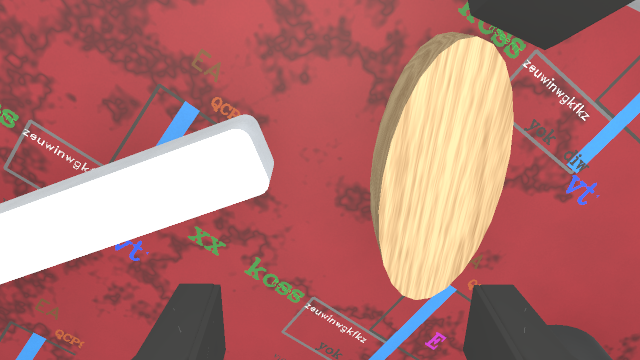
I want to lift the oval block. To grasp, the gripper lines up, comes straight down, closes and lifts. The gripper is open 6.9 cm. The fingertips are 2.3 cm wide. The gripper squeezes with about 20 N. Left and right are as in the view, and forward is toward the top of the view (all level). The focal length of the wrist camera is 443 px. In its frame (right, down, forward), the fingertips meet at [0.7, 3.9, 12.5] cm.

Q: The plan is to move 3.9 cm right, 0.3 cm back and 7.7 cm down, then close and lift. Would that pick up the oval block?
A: Yes
